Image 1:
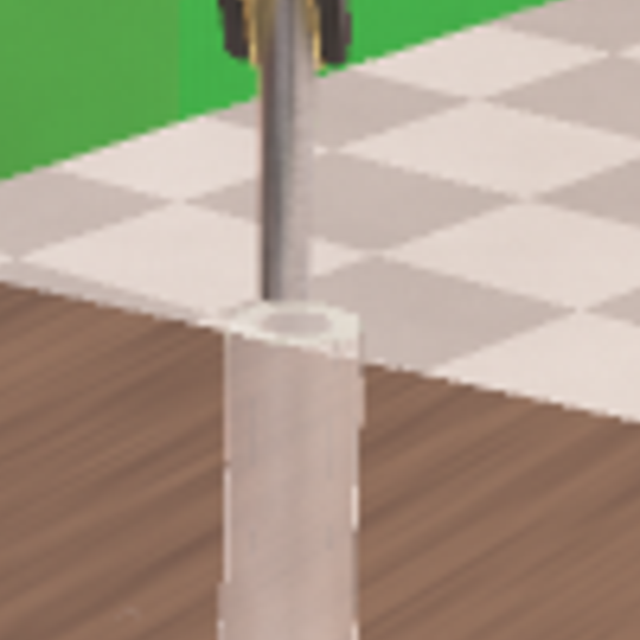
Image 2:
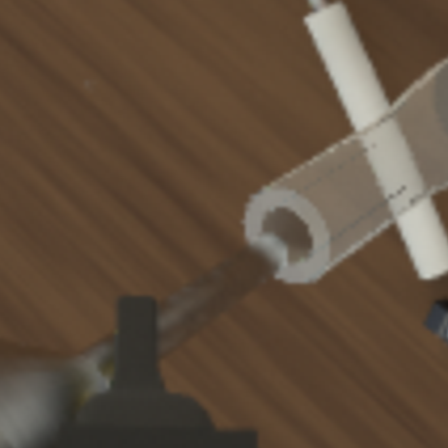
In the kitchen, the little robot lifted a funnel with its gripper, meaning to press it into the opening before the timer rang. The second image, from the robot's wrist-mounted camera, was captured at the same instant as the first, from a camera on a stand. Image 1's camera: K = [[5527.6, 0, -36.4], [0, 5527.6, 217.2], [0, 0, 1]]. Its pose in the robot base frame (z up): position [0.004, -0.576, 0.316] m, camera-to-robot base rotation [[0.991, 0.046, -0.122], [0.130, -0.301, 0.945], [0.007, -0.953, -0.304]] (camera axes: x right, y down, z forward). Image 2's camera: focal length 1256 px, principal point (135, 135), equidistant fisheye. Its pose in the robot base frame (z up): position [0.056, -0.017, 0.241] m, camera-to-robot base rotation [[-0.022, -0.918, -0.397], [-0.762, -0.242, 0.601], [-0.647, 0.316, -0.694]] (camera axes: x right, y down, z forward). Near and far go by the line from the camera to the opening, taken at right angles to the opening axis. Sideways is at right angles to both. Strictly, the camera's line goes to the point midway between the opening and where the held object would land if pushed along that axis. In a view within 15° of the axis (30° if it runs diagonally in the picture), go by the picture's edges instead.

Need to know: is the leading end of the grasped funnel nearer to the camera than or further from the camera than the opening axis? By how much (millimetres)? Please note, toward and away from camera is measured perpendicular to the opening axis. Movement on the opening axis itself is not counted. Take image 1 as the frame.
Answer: further, 1 mm
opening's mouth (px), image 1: (295, 323)
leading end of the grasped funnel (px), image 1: (284, 296)
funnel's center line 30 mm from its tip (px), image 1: (287, 68)
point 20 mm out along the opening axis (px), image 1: (299, 171)
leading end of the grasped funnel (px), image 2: (272, 251)
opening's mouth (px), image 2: (286, 236)
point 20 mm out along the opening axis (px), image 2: (211, 285)
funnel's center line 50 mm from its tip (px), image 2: (60, 399)
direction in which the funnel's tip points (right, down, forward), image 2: [0.64, -0.33, 0.70]
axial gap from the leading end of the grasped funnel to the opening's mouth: 3 mm
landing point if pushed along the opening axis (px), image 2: (283, 243)
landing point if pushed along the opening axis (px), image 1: (284, 322)
